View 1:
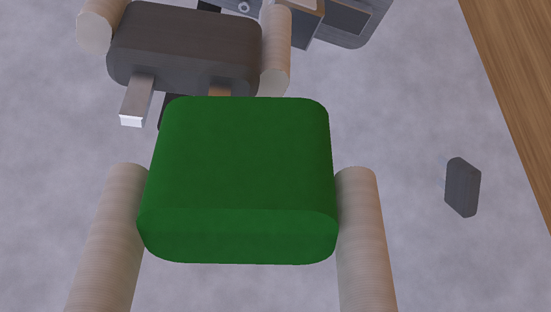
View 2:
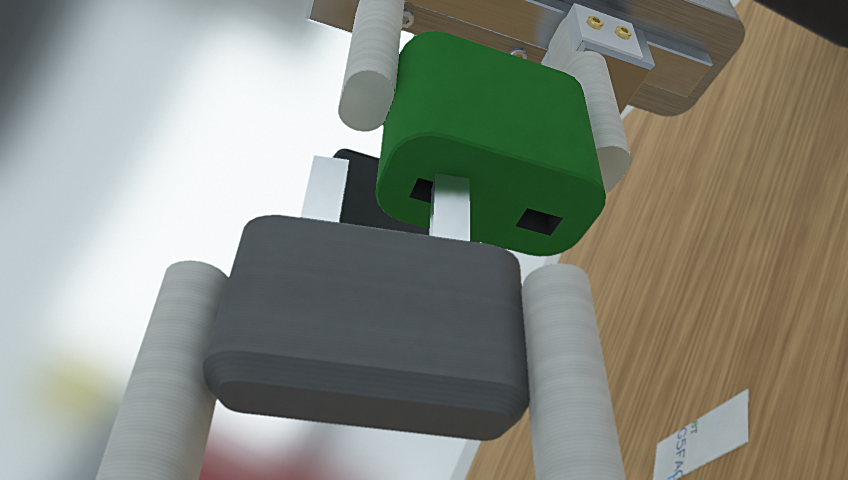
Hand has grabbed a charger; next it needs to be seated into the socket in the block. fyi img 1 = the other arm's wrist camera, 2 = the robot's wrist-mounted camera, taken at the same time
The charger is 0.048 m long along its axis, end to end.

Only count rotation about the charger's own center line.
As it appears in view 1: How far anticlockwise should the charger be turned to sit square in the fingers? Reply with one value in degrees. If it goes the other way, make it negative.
-10

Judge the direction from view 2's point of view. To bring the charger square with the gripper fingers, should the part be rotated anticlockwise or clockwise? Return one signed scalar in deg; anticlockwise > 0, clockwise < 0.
10

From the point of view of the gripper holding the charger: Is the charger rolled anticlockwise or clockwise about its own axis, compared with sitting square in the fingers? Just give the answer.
clockwise
